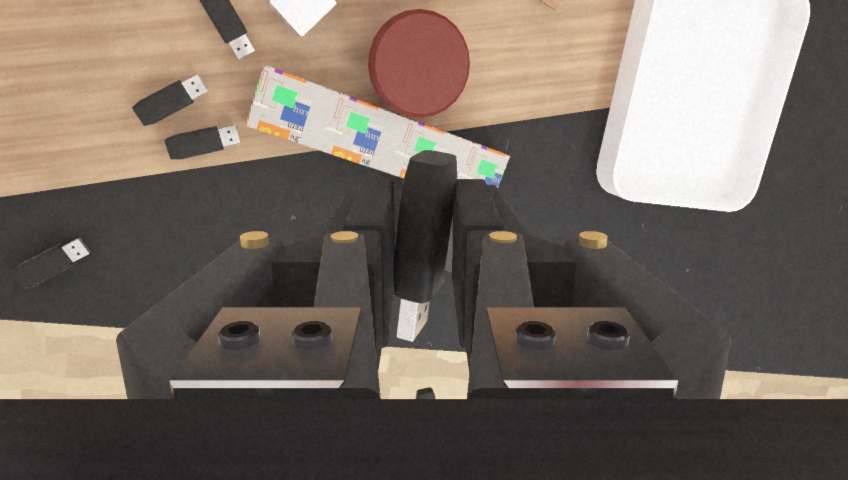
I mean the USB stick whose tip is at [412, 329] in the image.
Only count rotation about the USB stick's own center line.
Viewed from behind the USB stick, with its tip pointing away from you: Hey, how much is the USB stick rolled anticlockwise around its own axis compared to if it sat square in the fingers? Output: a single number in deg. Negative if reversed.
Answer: -18.2
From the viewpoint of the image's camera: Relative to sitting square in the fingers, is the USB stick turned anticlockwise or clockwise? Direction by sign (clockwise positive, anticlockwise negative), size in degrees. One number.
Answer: 18.2
